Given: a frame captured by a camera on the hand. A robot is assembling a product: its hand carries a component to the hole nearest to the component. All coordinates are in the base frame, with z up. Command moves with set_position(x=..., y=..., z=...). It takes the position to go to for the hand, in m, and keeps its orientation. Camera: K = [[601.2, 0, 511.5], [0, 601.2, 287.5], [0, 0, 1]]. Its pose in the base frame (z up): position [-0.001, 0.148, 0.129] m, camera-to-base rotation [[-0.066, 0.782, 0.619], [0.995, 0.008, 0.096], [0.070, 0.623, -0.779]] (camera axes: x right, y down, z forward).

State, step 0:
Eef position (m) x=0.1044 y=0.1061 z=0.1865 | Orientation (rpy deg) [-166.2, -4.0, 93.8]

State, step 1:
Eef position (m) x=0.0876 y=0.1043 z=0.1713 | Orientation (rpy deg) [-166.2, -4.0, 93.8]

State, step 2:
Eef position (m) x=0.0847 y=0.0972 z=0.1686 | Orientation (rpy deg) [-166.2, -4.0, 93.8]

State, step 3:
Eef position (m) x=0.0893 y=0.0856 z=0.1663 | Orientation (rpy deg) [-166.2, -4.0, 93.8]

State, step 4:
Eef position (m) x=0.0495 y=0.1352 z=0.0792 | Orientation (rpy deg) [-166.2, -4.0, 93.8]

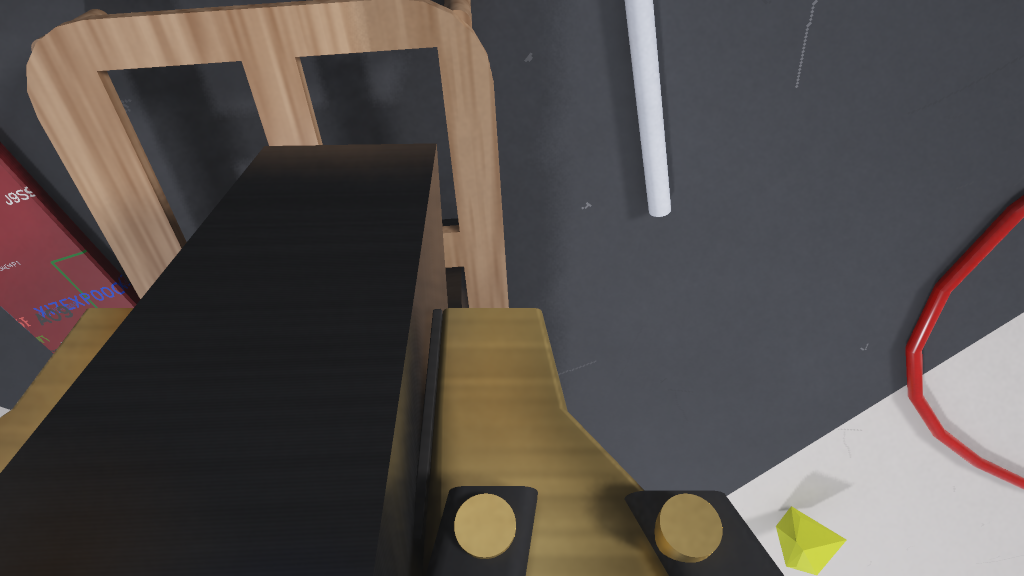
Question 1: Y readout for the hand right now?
0.1352
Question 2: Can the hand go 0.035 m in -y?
set_position(x=0.0495, y=0.1002, z=0.0792)
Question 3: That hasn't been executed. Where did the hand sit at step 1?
x=0.0876 y=0.1043 z=0.1713
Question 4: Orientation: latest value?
[-166.2, -4.0, 93.8]
